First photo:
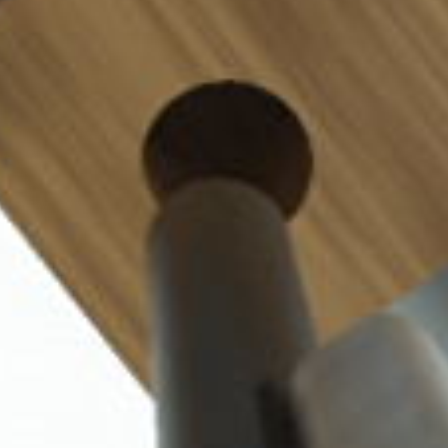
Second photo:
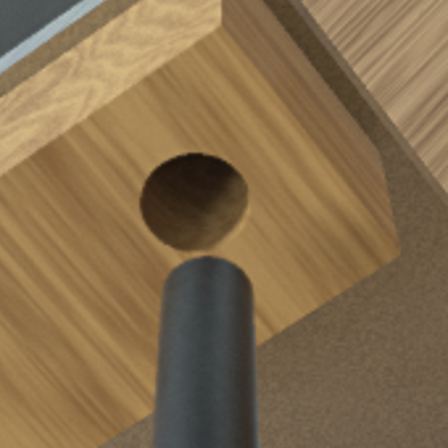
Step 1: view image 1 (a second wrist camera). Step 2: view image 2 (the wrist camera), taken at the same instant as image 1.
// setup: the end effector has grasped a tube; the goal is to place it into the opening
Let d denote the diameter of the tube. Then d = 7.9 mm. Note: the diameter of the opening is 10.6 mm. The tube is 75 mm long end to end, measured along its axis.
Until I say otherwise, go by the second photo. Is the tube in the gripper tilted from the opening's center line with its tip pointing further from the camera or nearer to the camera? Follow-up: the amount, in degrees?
0 deg
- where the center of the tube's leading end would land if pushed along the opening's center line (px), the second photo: (208, 198)
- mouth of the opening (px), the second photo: (195, 203)
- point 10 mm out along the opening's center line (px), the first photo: (233, 203)
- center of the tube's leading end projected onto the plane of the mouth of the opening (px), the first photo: (206, 173)
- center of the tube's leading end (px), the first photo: (217, 250)
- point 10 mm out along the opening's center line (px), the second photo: (194, 254)
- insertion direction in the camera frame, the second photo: [-0.02, -0.36, 0.93]
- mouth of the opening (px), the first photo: (226, 164)
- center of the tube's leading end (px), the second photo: (207, 297)
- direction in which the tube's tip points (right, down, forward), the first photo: [0.00, -0.21, 0.98]
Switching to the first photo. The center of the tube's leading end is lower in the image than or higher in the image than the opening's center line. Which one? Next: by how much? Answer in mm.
0.5 mm lower
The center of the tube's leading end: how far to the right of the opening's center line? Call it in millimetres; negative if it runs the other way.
-1.2
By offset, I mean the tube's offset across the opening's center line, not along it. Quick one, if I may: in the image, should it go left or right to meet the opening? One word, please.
right
